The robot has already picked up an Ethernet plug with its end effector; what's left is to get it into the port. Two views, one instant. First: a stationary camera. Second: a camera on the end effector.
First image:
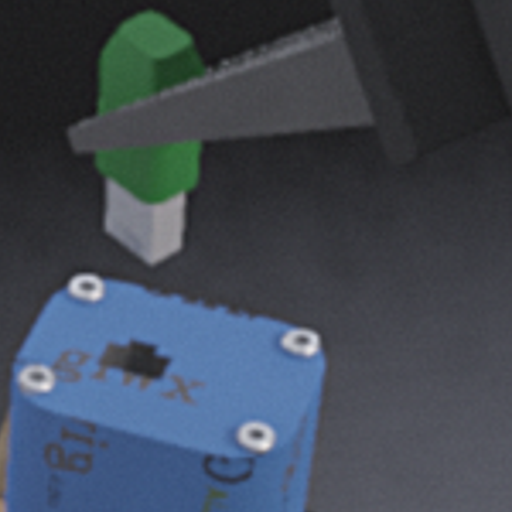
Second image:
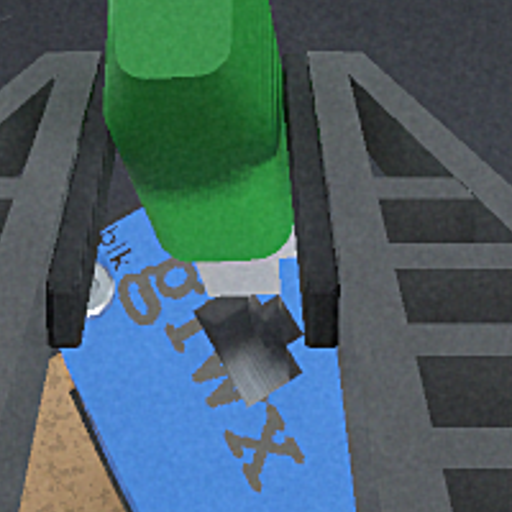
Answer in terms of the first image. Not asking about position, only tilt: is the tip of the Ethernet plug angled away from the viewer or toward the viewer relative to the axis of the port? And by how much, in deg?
Away, 4°

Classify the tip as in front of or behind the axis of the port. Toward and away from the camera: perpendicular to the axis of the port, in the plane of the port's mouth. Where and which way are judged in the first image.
Behind

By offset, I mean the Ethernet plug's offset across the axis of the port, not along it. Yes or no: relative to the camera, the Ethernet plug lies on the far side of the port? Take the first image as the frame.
Yes

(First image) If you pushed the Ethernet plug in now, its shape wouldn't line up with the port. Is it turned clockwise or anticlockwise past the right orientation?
It's turned clockwise past it.

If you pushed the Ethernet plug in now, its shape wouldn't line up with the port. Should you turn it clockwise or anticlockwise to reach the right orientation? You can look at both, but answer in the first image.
Turn it anticlockwise.

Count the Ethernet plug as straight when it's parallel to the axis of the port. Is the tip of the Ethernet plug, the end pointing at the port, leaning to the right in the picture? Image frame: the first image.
Yes
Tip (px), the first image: (143, 239)
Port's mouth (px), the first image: (134, 361)
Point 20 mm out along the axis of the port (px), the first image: (142, 273)
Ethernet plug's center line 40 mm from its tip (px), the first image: (153, 58)
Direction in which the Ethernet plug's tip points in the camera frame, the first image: [0.08, 0.67, 0.74]
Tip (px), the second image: (244, 234)
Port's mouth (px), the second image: (247, 341)
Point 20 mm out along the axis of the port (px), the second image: (238, 273)
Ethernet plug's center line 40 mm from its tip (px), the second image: (183, 38)
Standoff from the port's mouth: 26 mm
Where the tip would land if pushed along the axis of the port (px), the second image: (254, 327)
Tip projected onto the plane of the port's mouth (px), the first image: (132, 354)

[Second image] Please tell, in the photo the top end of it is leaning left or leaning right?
left
